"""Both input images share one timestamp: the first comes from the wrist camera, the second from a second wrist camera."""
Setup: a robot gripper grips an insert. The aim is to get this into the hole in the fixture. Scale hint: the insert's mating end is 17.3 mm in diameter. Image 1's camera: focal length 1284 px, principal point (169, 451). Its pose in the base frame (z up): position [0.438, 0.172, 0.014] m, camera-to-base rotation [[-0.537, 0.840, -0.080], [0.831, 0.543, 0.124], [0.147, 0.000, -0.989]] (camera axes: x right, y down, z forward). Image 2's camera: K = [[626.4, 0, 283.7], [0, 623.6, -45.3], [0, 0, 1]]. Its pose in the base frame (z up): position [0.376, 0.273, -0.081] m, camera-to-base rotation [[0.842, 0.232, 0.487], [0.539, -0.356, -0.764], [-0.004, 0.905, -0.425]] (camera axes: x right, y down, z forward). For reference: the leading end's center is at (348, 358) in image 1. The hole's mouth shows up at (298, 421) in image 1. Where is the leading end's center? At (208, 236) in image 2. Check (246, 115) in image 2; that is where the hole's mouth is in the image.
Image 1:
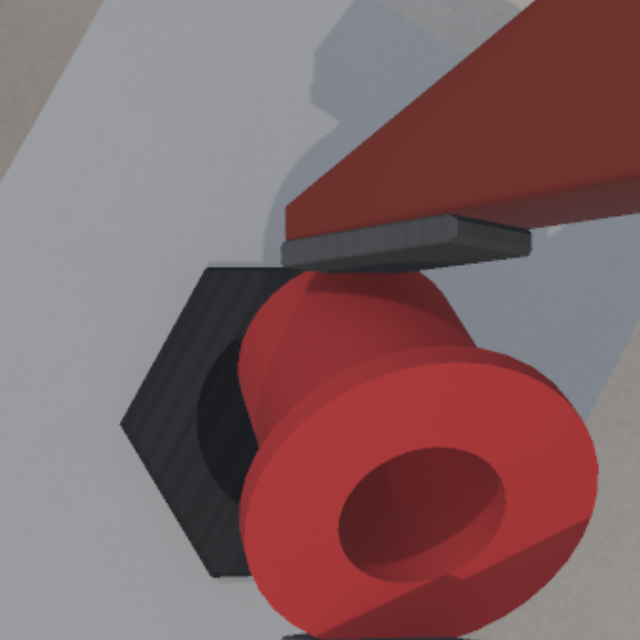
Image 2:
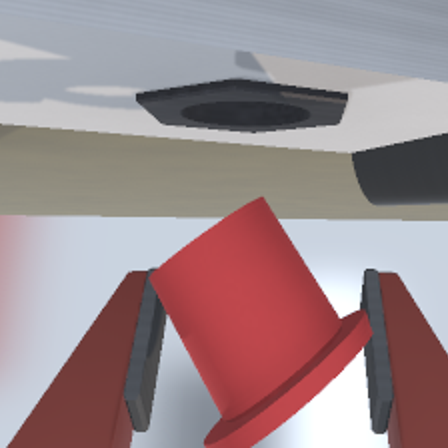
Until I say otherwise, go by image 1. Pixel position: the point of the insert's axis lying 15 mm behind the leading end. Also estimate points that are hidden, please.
(400, 471)

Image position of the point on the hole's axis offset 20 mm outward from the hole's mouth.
(365, 414)

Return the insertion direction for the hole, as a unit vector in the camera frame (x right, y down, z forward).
[-0.15, 0.00, 0.99]

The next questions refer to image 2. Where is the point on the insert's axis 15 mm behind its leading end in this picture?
(272, 347)

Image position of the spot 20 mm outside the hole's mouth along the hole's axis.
(241, 273)

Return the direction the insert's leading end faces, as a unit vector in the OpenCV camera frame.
[-0.57, -0.74, 0.36]

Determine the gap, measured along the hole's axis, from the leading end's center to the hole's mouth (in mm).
15.8

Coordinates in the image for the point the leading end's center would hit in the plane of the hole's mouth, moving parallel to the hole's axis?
(214, 114)

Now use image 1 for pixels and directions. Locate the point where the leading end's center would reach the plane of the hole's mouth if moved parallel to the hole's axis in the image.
(298, 371)

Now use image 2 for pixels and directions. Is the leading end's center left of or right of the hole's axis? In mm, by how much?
4.5 mm left

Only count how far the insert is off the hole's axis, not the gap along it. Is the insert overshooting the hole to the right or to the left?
left

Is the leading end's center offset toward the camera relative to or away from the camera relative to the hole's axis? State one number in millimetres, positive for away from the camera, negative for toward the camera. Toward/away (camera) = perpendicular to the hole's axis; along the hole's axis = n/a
0.4

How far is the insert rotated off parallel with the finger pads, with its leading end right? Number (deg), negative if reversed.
-35

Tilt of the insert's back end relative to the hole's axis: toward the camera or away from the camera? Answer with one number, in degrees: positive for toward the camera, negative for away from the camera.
4

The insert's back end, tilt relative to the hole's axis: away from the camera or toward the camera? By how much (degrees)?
4° toward

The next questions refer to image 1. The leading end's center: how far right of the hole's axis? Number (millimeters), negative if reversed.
0.0
